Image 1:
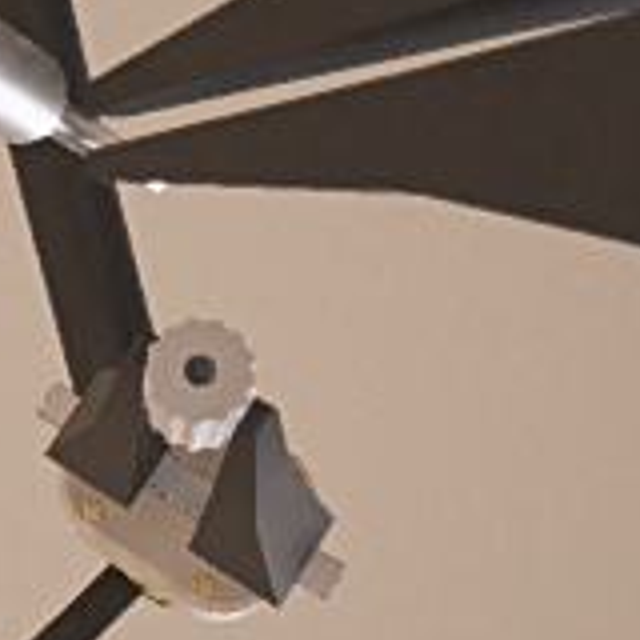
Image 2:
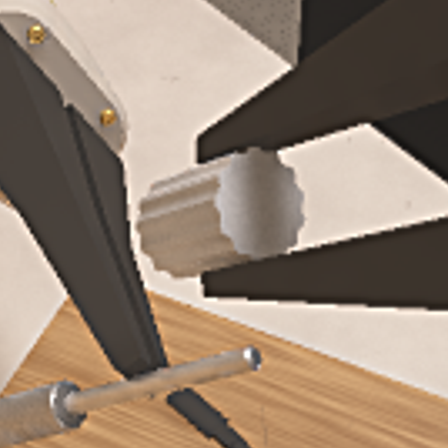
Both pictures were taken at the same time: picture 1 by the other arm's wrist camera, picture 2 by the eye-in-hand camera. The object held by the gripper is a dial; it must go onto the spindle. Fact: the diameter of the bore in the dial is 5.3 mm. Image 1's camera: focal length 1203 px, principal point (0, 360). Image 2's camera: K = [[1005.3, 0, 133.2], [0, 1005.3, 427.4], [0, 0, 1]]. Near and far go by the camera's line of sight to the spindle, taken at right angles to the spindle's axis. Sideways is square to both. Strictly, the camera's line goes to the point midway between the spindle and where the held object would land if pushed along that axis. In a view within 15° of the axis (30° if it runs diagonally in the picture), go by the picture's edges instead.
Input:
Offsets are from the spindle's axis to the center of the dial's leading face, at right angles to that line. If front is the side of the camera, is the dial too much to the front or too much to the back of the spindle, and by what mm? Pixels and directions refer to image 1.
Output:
Too much to the front, 19.2 mm.
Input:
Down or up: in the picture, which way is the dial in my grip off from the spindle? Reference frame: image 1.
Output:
down
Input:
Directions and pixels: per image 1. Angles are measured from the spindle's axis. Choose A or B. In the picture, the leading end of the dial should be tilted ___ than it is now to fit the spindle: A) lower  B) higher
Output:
A
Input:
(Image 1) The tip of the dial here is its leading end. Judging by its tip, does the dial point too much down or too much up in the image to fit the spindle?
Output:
up
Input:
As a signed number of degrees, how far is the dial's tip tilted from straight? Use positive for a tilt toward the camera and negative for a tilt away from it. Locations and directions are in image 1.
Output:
+12°
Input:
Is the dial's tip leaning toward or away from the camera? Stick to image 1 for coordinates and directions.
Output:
It's leaning toward the camera.
